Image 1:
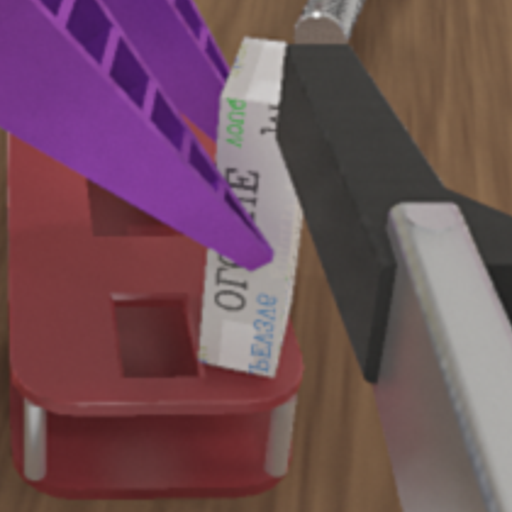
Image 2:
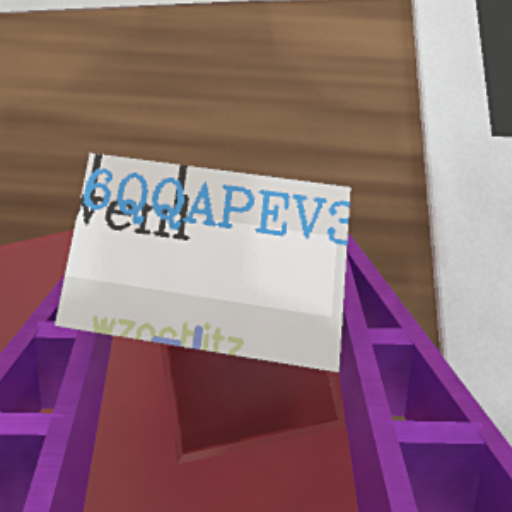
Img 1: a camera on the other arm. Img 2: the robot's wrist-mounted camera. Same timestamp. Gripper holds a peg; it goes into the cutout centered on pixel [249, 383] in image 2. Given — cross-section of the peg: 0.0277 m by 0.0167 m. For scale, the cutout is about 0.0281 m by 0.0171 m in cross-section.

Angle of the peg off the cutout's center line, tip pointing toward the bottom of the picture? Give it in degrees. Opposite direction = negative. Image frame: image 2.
0

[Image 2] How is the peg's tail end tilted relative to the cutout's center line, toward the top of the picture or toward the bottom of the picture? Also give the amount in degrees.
0°

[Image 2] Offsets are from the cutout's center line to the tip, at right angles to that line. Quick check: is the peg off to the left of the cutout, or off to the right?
It's off to the left.

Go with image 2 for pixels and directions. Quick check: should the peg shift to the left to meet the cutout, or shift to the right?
It should shift to the right.

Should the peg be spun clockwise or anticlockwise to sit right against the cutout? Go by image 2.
anticlockwise

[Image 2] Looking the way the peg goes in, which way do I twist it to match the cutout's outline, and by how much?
Counterclockwise, 19°

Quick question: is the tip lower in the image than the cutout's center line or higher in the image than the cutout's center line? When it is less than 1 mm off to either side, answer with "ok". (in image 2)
higher

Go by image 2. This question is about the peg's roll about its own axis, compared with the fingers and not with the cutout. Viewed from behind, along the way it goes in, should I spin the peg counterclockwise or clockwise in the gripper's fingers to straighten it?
counterclockwise

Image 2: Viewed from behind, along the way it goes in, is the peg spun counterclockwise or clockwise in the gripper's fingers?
clockwise

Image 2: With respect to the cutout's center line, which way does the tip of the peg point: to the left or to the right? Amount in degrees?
0°
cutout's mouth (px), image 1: [155, 333]
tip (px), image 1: [246, 330]
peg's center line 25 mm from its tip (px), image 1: [255, 241]
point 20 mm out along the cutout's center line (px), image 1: [159, 263]
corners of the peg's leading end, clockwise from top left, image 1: [220, 288], [291, 301], [274, 377], [198, 361]
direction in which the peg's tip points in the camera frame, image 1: [0.00, 0.88, 0.48]
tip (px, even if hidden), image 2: [240, 259]
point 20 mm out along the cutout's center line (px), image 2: [244, 403]
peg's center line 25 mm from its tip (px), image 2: [231, 258]
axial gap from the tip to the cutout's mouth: 2.8 mm
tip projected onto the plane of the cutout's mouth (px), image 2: [241, 259]
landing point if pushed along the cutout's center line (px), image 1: [245, 340]
